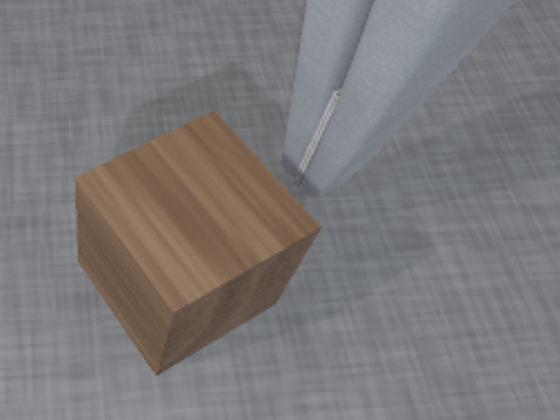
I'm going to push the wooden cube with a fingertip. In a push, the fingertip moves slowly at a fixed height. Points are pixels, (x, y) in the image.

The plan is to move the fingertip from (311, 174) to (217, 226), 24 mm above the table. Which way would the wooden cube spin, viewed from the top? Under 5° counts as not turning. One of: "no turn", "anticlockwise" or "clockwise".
no turn
